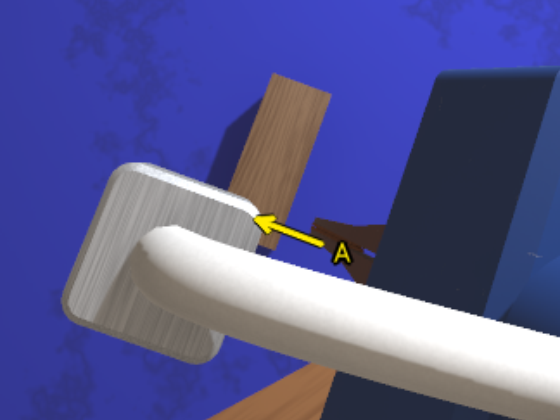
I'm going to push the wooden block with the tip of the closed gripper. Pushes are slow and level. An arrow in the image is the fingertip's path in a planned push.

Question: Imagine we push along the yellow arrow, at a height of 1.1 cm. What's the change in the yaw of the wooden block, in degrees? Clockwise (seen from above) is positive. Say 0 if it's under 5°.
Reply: 17

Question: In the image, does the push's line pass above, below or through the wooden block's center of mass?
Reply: Below it

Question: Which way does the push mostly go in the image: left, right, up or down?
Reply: left

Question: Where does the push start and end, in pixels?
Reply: From (321, 243) to (257, 219)
